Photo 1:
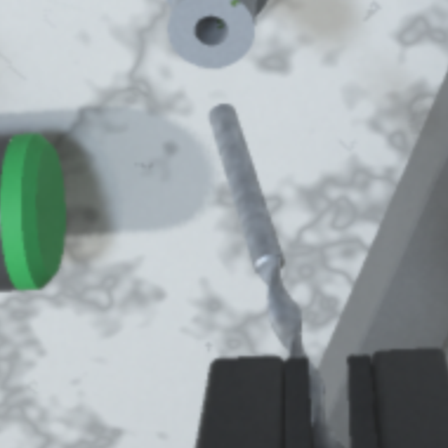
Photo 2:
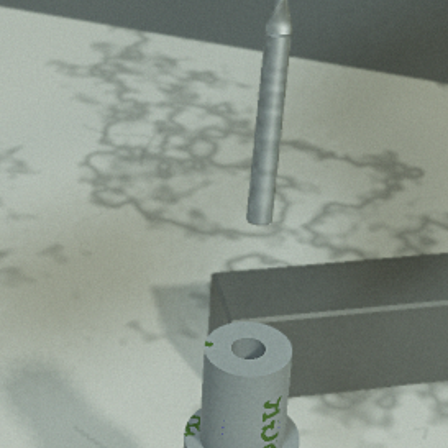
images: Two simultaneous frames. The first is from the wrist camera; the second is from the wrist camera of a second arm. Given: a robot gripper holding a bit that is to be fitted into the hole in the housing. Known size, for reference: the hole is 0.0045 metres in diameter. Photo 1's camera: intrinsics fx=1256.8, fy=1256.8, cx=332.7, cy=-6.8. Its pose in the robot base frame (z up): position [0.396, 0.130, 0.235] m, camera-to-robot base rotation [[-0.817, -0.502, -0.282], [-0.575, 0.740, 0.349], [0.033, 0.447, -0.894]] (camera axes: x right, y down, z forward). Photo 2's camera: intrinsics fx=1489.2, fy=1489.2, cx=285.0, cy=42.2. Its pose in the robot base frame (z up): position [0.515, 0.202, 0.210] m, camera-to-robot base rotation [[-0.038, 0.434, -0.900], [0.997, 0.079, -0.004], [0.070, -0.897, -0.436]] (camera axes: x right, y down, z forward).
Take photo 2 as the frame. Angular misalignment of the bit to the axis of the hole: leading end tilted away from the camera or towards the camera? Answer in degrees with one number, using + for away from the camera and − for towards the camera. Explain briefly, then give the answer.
If it were straight, the bit would be seen about 57° from end-on
It's seen about 76° from end-on
Its back end leans 76 - 57 = 19° away from the camera, so its leading end points towards the camera
Final answer: -19

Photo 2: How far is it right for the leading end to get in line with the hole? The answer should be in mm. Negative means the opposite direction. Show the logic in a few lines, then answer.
Leading end at (258, 223), hole at (248, 348)
Gap along the axis ≈ 17.4 mm
Pushed straight in, it lands at (250, 336)
Its miss has a component of 1.3 px right
Scale that way ≈ 7.77 px/mm
Offset = 1.3 / 7.77 = 0.2 mm
Final answer: -0.2

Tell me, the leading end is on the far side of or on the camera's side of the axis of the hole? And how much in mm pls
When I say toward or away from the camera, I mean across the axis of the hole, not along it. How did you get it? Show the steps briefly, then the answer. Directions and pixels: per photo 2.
Photo 2: leading end at (258, 223), hole at (248, 348)
Photo 1: leading end at (221, 112), hole at (211, 30)
Let g be the gap along the axis, d the offset away from photo 2's camera, and s the offset to the right in photo 2
s ≈ 0.2 mm
In photo 2 it looks 15.3 mm out along the axis: 0.79 g + 0.61 d = 15.3
In photo 1 it looks 2.2 mm across the axis (right is positive): 0.9 d - 0.44 s = 2.2
Solving: g = 17.4 mm, d = 2.5 mm
Final answer: Far side, 2.5 mm

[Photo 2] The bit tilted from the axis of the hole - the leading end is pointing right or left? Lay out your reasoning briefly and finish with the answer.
Leading end at (258, 223)
20 mm back along its center line: (275, 64)
If it were straight, that would be at (269, 80)
The difference has a component of 4.7 px right
At about 8.29 px/mm, that's 4.7 / 8.29 = 0.6 mm
Its back end leans asin(0.6 / 20) = 2° that way, so its leading end points left
Final answer: Left
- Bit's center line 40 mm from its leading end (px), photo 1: (311, 398)
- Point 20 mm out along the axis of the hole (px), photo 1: (202, 113)
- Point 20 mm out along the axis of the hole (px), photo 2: (258, 216)
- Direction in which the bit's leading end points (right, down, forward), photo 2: [-0.10, 0.99, 0.13]
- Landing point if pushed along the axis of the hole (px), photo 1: (227, 41)

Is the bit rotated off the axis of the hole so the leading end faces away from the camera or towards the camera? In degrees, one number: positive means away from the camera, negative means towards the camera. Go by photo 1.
-10
